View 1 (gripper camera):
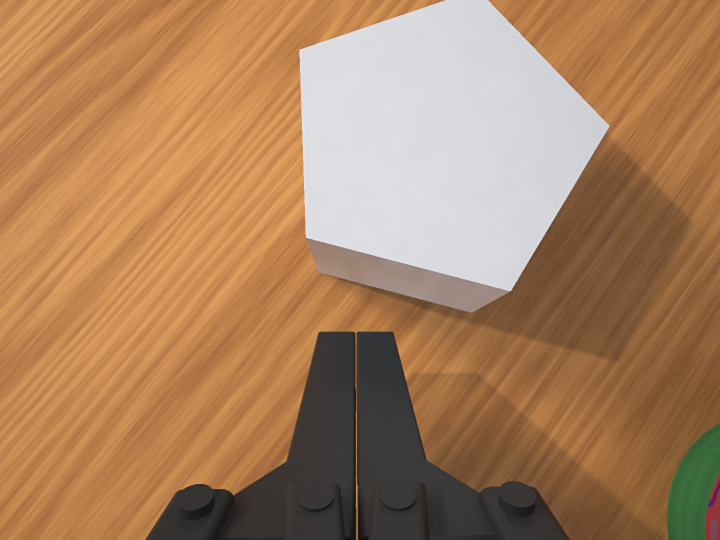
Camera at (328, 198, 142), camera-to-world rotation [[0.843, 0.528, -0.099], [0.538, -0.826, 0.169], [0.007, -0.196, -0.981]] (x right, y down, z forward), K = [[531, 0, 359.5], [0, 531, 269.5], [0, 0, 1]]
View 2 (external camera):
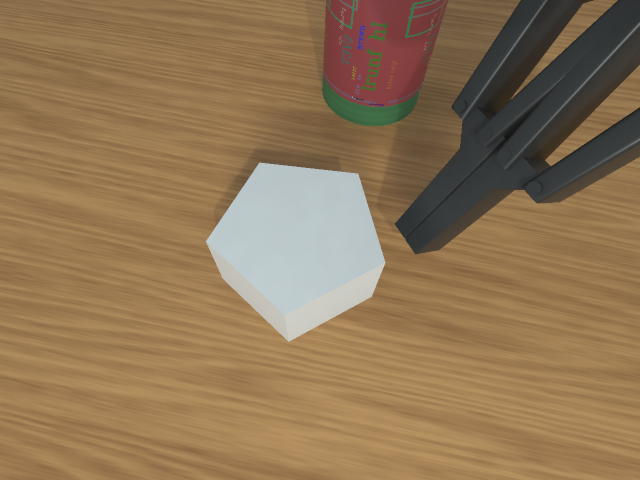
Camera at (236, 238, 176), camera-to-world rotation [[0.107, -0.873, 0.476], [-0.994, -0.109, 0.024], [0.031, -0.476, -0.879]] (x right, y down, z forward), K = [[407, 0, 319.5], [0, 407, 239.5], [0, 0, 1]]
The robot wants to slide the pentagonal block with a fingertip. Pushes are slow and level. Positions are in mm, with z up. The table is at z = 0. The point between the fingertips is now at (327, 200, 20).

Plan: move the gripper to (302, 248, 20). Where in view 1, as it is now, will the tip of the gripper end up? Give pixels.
(375, 146)

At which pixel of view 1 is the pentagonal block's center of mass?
(429, 167)

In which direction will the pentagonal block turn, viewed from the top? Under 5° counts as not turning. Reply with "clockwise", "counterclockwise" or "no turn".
clockwise

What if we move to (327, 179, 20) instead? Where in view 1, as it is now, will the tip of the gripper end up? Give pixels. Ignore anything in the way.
(304, 450)

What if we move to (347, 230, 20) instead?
(495, 304)

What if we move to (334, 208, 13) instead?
(398, 352)

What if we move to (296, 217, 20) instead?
(283, 235)

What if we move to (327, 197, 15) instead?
(348, 380)

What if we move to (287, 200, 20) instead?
(211, 274)
